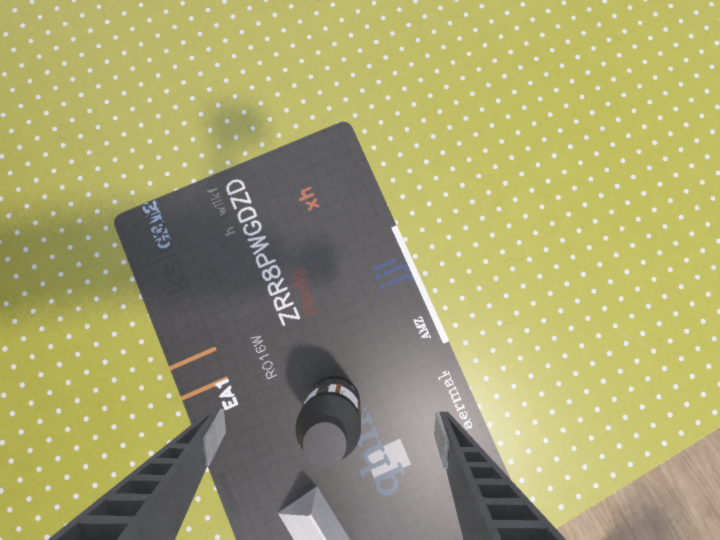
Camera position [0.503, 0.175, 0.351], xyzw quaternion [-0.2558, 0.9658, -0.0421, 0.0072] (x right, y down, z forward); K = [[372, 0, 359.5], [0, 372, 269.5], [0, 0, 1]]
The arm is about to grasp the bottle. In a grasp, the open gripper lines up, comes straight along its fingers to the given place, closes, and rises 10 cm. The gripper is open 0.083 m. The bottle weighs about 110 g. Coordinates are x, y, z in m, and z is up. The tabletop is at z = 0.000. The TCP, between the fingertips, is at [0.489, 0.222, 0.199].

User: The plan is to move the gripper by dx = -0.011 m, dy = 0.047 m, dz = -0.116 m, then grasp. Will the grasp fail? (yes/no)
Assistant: no
